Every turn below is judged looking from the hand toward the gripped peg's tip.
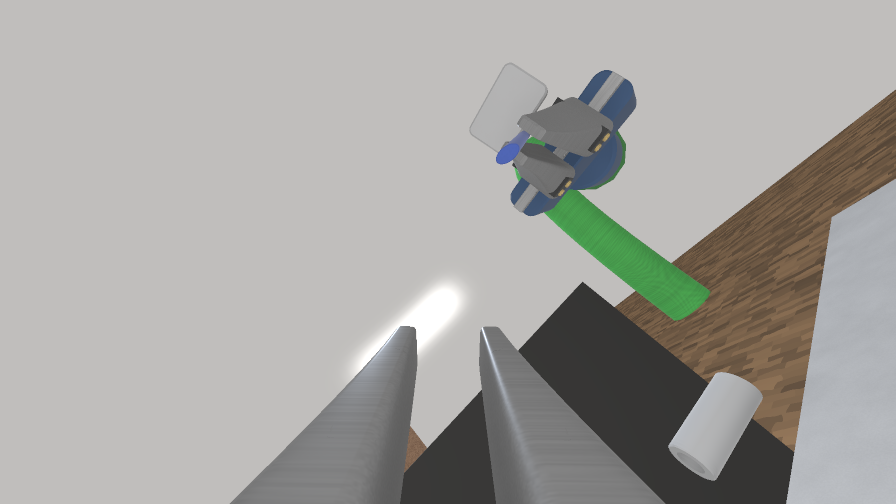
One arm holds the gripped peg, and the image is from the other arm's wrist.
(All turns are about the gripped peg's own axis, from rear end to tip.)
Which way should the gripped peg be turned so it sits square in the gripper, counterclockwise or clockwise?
clockwise

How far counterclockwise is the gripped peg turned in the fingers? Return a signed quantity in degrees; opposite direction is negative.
+20
